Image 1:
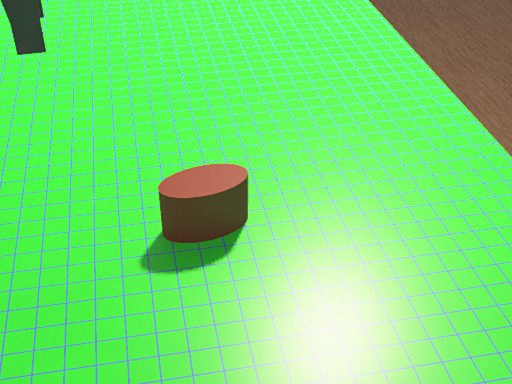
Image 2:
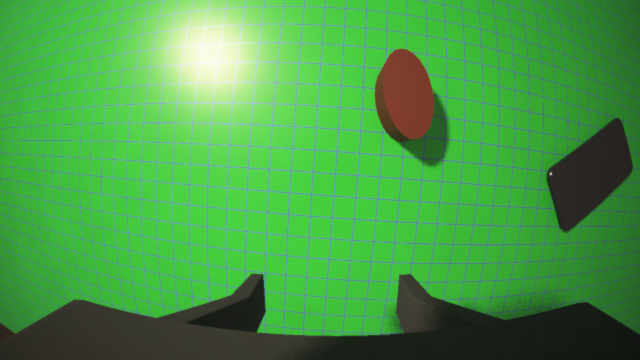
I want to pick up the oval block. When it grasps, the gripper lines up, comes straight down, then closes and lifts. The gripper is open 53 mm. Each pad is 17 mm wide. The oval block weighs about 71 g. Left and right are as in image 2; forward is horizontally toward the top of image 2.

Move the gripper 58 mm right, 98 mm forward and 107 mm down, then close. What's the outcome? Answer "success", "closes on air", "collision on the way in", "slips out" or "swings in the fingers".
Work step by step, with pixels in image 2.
Open fingertips: (374, 96) and (443, 99)
Their height above the table: 32 mm
Way in: clear.
The fingers overlap it by 9 mm from their tips.
Width at the pads: 36 mm
Once gripped, the pads press on it head-on.
Weight: about 71 g
Center of mass: (402, 97), 2 mm horizontally from the middle of where it's gripped
The pads can hold that.
Answer: success

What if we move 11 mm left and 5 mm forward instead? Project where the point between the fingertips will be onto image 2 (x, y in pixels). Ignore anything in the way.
(302, 284)

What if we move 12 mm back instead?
(330, 322)

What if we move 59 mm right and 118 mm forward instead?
(471, 7)

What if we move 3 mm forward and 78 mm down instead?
(331, 237)

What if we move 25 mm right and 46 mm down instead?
(378, 257)
